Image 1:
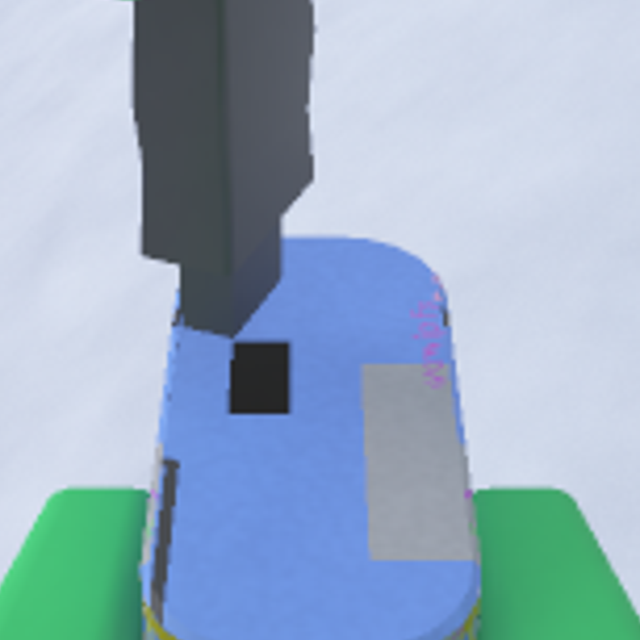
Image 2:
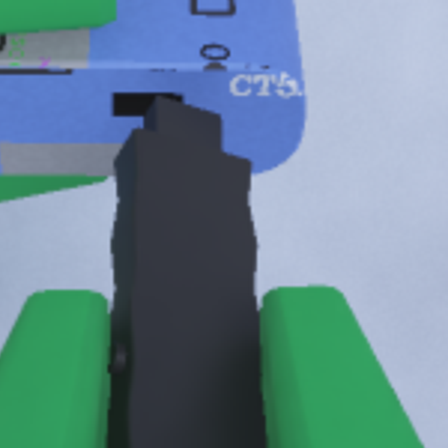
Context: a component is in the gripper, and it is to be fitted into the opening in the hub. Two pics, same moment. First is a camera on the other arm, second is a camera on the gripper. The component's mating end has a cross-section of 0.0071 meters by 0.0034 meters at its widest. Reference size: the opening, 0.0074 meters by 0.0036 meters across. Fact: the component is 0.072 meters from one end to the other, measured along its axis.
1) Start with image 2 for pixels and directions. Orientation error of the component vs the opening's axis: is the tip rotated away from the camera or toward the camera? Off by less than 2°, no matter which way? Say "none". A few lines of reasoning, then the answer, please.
Tip at (182, 114)
30 mm back along its center line: (186, 377)
If it were straight, that would be at (186, 377)
The difference has a component of 0.0 px away from the camera
At about 6.34 px/mm, that's 0.0 / 6.34 = 0.0 mm
Its tail end leans asin(0.0 / 30) = 0° that way
Answer: none
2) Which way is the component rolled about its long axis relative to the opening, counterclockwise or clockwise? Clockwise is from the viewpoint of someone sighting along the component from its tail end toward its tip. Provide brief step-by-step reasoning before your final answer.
Across its tip, its midline runs from (149, 105) to (214, 124)
Matched to the opening, that would run from (146, 114) to (217, 115)
So it's rolled about 23° clockwise
Answer: clockwise
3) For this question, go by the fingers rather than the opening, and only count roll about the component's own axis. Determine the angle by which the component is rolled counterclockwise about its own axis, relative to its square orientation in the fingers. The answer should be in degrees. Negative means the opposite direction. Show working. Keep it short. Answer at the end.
Across its tip, its midline runs from (149, 105) to (214, 124)
Square in the fingers, that would run from (146, 115) to (217, 114)
So it's rolled about 25° clockwise
Answer: -25
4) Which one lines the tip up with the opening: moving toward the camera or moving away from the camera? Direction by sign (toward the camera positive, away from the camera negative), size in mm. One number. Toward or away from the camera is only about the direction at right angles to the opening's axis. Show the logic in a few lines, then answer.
Image 2: tip at (182, 114), opening at (147, 105)
Image 1: tip at (233, 303), opening at (260, 377)
Let g be the gap along the axis, d the offset away from image 2's camera, and s the offset to the right in image 2
s ≈ 3.5 mm
In image 2 it looks 0.9 mm out along the axis: 0.72 g + 0.69 d - 0.01 s = 0.9
In image 1 it looks -1.6 mm across the axis (right is positive): 1.0 d + 0.02 s = -1.6
Solving: g = 2.9 mm, d = -1.7 mm
Answer: -1.7
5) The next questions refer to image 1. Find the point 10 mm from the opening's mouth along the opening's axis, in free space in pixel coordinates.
(257, 233)
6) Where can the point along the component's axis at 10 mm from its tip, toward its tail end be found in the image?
(229, 158)
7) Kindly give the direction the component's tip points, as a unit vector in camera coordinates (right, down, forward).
[0.00, 0.87, 0.49]
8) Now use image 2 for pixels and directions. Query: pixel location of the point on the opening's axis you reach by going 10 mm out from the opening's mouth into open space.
(146, 179)
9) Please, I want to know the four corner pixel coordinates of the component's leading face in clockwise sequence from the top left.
(156, 94), (221, 113), (207, 134), (143, 115)
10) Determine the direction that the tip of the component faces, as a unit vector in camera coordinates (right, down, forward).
[-0.02, -0.71, 0.70]
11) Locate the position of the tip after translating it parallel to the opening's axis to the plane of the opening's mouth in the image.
(182, 94)
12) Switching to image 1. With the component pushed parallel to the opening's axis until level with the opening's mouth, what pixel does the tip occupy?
(234, 343)
